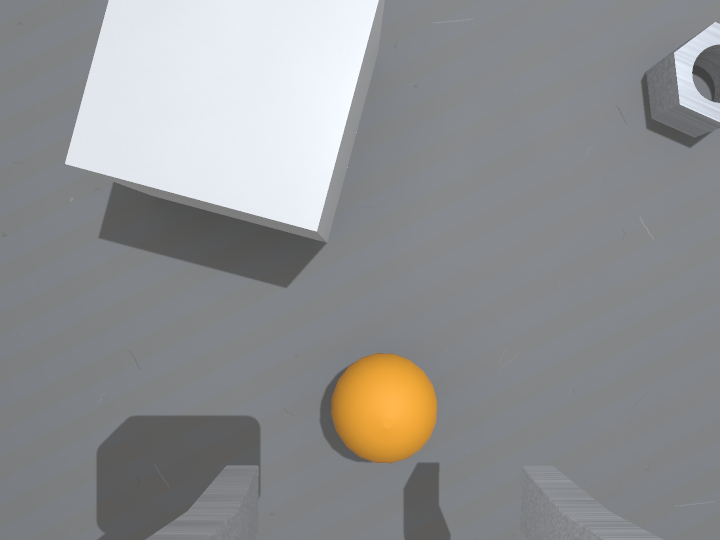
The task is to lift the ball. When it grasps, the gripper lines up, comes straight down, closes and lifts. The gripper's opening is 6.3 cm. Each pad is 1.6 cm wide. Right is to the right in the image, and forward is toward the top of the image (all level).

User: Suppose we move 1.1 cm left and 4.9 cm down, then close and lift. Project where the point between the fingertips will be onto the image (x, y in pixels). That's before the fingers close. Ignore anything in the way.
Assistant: (345, 430)

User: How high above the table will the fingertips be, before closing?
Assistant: 2.4 cm

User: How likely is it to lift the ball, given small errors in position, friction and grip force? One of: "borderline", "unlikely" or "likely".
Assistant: borderline

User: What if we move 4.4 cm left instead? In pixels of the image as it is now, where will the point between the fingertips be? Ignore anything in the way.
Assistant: (207, 499)

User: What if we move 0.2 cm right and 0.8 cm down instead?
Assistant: (395, 483)

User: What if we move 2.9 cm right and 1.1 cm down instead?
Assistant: (496, 478)

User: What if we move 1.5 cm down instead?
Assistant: (386, 473)
